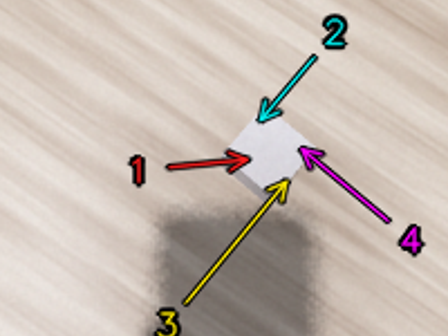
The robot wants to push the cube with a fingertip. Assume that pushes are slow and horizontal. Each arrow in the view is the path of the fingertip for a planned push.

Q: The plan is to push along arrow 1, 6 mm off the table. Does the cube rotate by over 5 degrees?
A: No
